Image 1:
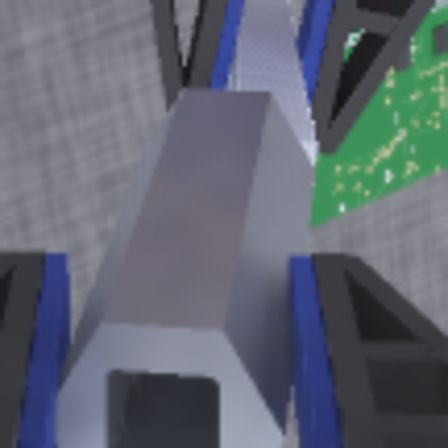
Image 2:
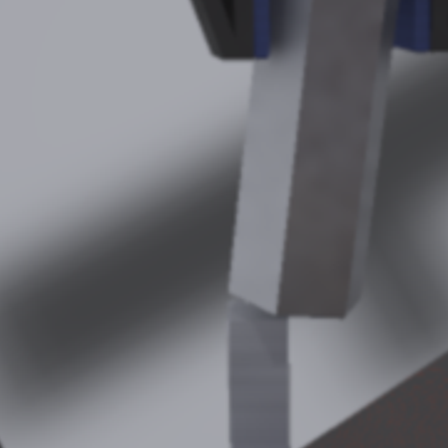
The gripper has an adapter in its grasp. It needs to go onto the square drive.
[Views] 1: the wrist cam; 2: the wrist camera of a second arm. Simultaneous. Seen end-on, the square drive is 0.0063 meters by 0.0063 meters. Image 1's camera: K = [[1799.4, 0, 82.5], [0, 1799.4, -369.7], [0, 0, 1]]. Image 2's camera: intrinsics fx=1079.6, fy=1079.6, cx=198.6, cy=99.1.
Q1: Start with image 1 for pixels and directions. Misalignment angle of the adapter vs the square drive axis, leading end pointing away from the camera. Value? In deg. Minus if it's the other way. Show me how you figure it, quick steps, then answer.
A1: Leading end at (227, 163)
30 mm back along its center line: (185, 336)
If it were straight, that would be at (241, 352)
The difference has a component of 18.6 px towards the camera
At about 14.75 px/mm, that's 18.6 / 14.75 = 1.3 mm
Its rear end leans asin(1.3 / 30) = 2° that way, so its leading end points away from the camera
=> +2
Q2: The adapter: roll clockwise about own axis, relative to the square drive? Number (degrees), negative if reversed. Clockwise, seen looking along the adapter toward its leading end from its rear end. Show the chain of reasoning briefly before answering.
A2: Across its leading end, its midline runs from (145, 158) to (310, 167)
Matched to the square drive, that would run from (147, 142) to (308, 184)
So it's rolled about 12° counterclockwise
=> -12
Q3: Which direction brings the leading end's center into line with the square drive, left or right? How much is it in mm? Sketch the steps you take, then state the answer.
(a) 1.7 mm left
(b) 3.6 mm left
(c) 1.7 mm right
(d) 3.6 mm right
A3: Leading end at (227, 163), square drive at (272, 172)
Gap along the axis ≈ 1.5 mm
Pushed straight on, it lands at (226, 155)
Its miss has a component of 43.8 px left
Scale that way ≈ 12.24 px/mm
Offset = 43.8 / 12.24 = 3.6 mm
=> d
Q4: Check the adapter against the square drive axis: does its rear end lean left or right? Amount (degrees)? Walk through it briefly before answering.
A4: Leading end at (227, 163)
30 mm back along its center line: (185, 336)
If it were straight, that would be at (241, 352)
The difference has a component of 54.9 px left
At about 15.5 px/mm, that's 54.9 / 15.5 = 3.5 mm
Its rear end leans asin(3.5 / 30) = 7° that way, so its leading end points right
=> Left, 7 deg
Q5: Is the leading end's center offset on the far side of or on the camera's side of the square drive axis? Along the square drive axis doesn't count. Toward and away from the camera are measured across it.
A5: Camera's side
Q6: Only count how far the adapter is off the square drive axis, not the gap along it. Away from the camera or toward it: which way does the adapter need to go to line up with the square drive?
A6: away
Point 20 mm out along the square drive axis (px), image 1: (288, 289)
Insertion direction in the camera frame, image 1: [0.05, -0.11, 0.99]
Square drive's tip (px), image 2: (257, 310)
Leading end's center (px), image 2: (295, 297)
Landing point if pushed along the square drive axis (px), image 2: (295, 311)
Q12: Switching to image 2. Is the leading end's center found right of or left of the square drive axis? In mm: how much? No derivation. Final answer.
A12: Right, 4.0 mm
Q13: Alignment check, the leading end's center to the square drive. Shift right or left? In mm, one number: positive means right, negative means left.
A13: -4.0
